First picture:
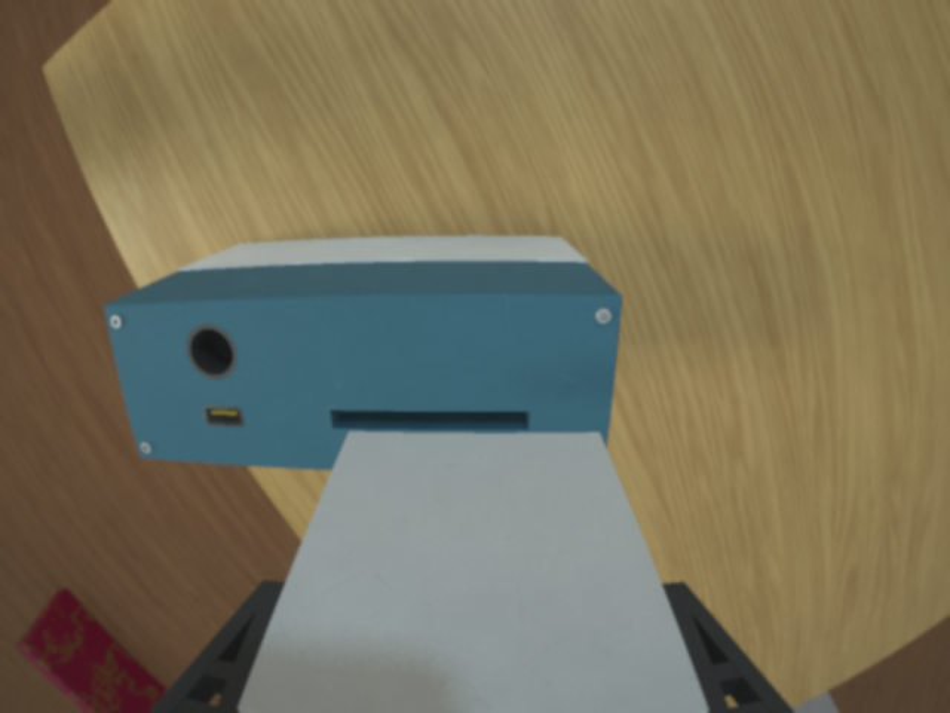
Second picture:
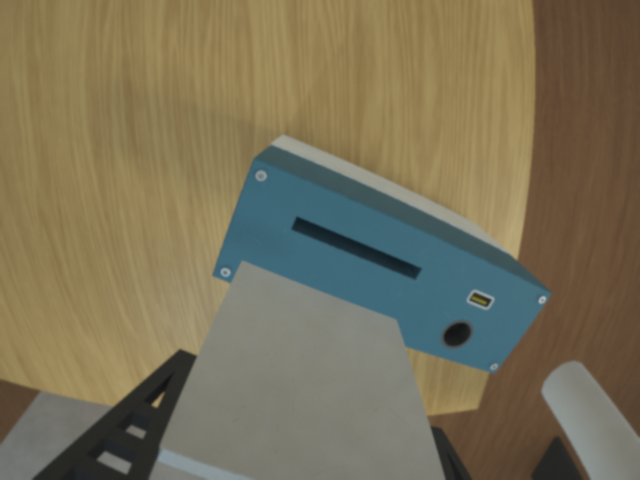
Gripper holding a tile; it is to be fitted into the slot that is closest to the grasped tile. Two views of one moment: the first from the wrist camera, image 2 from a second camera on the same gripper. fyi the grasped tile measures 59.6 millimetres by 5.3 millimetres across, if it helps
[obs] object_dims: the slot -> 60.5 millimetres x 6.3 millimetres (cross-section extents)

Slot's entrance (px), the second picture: (359, 249)
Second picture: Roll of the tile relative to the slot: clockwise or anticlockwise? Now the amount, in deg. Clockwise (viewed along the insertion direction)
0°
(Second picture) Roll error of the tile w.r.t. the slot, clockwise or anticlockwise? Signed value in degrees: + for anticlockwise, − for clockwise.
0
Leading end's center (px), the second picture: (319, 297)
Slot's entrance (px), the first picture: (429, 421)
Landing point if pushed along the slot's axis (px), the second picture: (319, 260)
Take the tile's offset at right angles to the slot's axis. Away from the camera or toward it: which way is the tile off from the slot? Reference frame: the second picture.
away
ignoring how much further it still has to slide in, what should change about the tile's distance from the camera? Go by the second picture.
make it closer
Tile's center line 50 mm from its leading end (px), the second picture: (318, 403)
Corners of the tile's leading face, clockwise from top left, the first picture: (349, 431), (599, 432), (596, 451), (351, 450)
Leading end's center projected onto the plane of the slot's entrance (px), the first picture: (474, 387)
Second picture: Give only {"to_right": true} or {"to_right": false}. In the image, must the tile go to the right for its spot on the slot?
{"to_right": true}
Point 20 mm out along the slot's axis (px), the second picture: (364, 270)
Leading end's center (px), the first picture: (474, 442)
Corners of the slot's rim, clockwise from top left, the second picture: (296, 216), (422, 268), (415, 280), (290, 229)
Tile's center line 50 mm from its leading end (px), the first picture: (473, 598)
